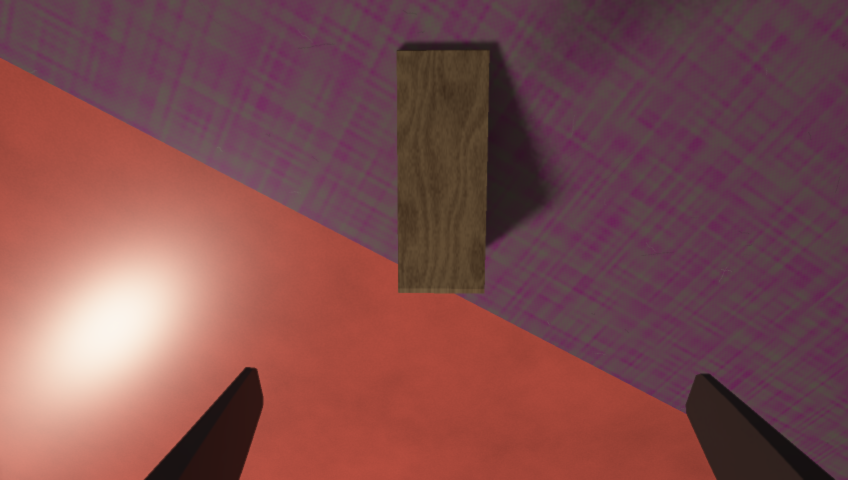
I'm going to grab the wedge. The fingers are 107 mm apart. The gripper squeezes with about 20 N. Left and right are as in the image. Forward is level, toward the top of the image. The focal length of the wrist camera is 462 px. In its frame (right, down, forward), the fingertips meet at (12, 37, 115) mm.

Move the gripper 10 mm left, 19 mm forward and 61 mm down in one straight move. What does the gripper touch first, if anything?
Nothing

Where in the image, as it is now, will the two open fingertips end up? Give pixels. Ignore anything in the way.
(282, 214) and (590, 216)

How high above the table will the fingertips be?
24 mm

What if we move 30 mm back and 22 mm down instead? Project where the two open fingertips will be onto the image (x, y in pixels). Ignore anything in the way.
(297, 403) and (632, 408)
